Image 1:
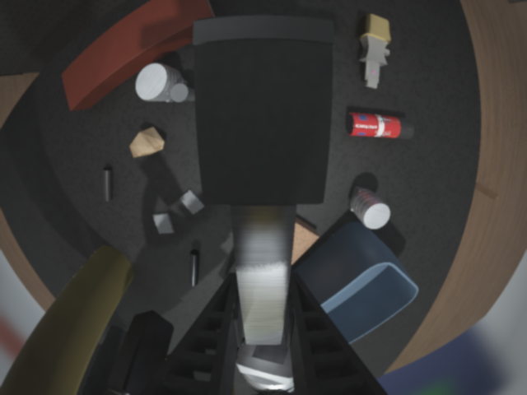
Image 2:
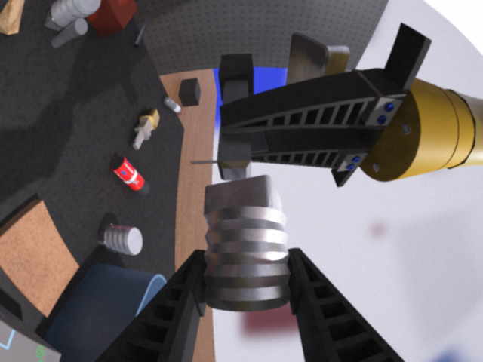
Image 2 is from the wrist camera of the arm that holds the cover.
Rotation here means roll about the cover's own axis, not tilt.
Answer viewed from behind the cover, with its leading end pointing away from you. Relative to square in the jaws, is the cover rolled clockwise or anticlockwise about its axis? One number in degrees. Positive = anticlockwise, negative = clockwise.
+18

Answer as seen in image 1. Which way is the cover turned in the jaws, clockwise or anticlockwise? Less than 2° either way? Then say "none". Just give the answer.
clockwise

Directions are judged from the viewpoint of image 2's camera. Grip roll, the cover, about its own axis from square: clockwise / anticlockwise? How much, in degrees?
anticlockwise, 18°
